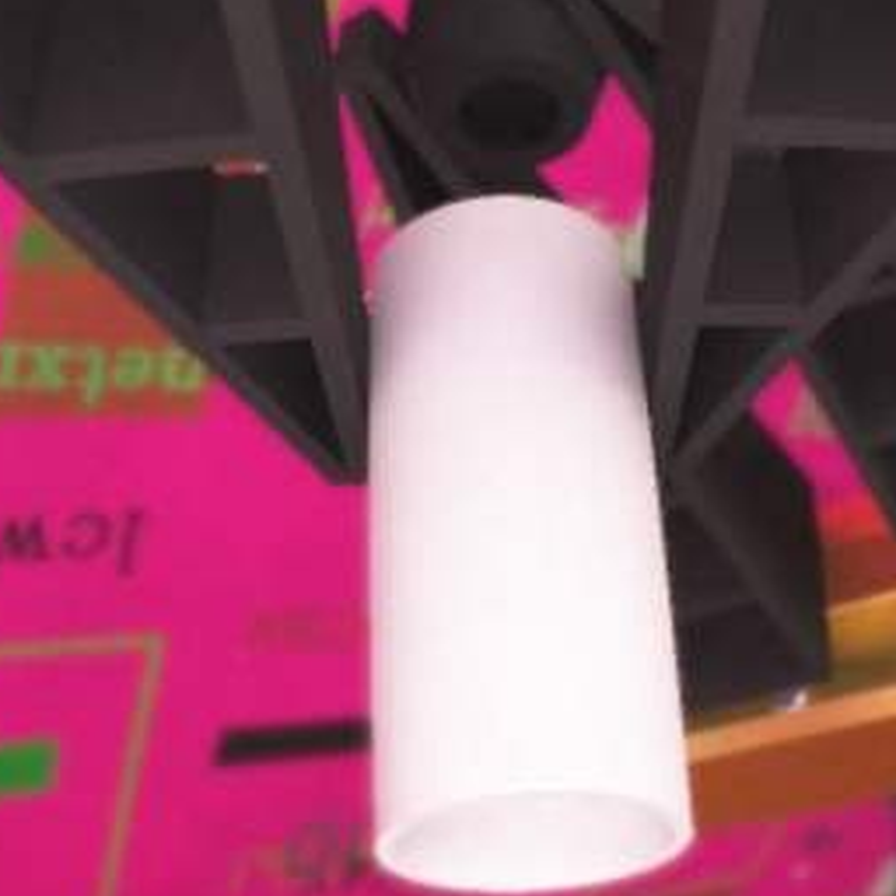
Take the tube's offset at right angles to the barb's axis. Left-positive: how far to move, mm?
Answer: -1 mm

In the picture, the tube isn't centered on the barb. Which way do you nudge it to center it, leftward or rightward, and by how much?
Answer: Rightward, 1 mm

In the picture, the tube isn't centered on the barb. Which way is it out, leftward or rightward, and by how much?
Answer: Leftward, 1 mm

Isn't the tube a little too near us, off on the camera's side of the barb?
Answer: No
